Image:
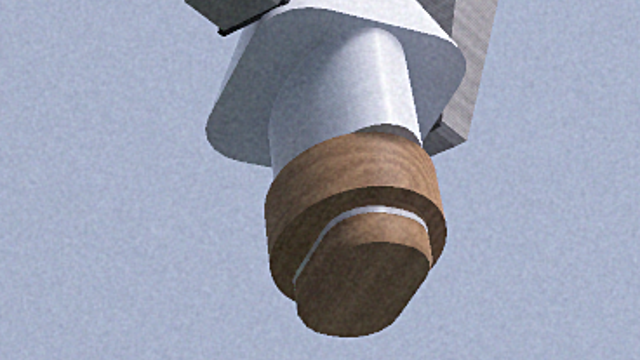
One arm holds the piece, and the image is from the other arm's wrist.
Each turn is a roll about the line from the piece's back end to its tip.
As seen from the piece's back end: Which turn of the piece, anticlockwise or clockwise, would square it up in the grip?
Anticlockwise

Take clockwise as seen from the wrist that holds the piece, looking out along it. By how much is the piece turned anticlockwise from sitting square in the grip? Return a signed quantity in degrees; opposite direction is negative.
-27.6

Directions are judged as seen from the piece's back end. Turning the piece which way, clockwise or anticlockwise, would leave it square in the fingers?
Anticlockwise

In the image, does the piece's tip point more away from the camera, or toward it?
Toward
